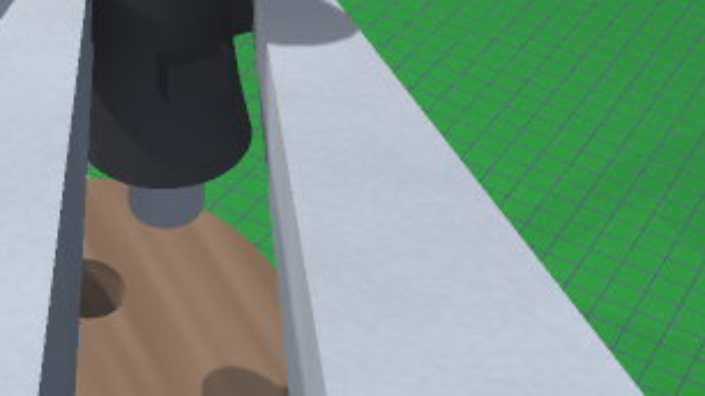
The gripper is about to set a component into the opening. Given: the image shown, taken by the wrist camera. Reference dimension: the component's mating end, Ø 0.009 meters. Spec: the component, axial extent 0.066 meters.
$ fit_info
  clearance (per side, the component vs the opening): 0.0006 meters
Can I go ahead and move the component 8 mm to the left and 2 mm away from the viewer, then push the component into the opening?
Not yet. Tilt the component's tail end 8° to the right, pivoting on its leading end. Then make that move, and guide it straight in.
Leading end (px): (166, 204)
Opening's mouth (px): (84, 287)
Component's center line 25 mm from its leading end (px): (162, 28)
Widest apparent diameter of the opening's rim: 84 px
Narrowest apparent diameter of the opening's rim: 59 px
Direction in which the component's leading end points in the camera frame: [0.01, 0.88, 0.47]
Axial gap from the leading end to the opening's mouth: 16 mm
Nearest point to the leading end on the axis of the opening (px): (99, 183)
